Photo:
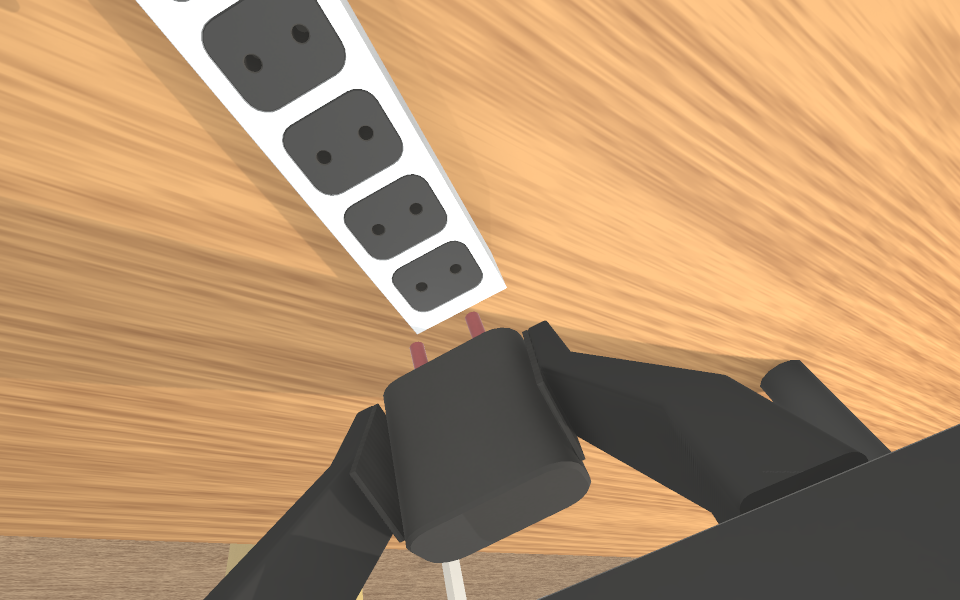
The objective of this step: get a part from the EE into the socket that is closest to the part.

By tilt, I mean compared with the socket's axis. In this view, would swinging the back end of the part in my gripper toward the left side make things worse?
No
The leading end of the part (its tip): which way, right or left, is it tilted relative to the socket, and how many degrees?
Left, 2°
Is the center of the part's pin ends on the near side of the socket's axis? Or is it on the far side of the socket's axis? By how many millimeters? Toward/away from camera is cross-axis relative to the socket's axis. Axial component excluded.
Near side, 7.6 mm
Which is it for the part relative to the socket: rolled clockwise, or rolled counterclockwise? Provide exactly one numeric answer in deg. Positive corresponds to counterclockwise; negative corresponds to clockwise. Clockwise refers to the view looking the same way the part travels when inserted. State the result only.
0
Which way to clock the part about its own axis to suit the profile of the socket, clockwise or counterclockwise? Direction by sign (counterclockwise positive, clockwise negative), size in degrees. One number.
0
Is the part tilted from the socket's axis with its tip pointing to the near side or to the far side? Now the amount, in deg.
Near side, 2°
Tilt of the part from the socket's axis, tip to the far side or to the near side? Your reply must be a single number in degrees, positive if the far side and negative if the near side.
-2
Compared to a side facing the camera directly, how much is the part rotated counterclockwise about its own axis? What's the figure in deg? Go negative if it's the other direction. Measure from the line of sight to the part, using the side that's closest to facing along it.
16
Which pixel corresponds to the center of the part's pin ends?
(443, 331)
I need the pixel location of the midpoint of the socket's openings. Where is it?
(397, 219)
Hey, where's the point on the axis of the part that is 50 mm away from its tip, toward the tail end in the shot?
(490, 481)
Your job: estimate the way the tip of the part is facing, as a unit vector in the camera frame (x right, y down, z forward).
[-0.26, -0.63, 0.73]
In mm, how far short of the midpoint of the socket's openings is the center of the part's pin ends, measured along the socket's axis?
83.2 mm
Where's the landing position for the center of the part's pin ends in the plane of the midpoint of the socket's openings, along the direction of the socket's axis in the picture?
(410, 200)
